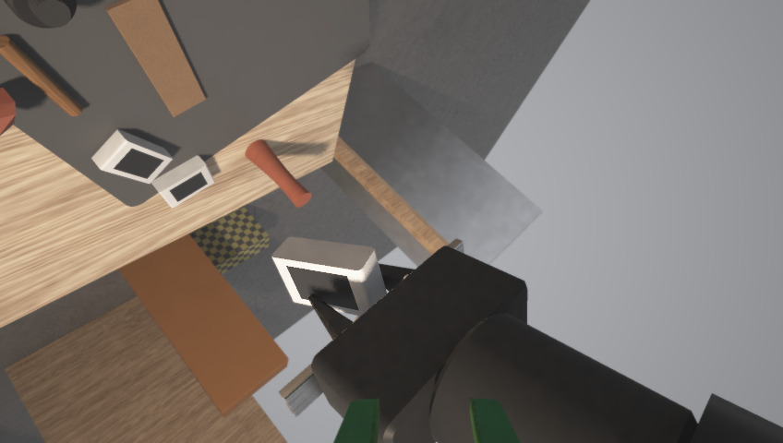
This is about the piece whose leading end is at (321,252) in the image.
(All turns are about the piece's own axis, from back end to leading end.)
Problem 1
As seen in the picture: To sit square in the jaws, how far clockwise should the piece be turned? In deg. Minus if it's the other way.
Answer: 23
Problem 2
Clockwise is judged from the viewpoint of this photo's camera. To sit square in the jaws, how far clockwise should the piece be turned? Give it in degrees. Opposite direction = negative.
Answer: 23
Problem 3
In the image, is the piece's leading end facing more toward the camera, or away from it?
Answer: Toward
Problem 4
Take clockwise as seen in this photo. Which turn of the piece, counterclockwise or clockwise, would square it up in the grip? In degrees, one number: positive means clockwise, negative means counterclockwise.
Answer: 23
